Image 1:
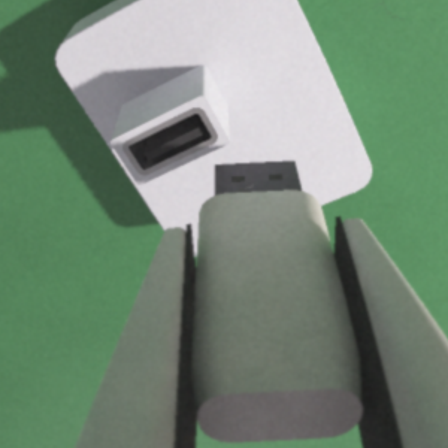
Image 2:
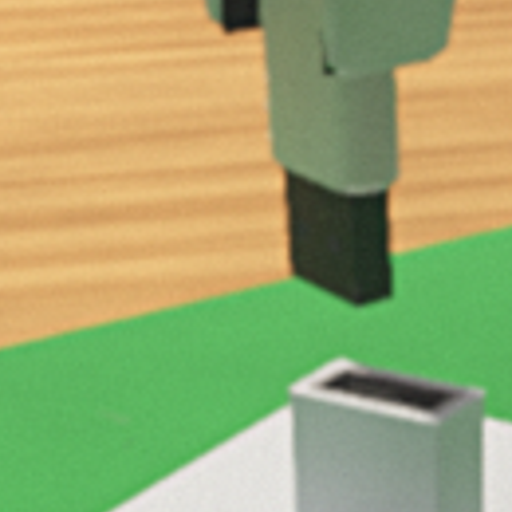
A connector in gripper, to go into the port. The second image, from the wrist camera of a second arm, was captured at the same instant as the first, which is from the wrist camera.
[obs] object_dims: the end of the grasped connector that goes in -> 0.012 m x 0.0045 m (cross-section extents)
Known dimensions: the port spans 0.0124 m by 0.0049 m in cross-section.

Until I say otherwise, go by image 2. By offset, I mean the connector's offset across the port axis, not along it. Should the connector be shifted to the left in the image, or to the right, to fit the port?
It should be shifted to the right.

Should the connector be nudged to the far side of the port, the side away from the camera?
No

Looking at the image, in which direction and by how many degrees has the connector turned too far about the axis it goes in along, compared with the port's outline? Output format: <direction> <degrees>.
clockwise 23

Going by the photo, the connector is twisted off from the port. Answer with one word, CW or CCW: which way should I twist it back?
CCW
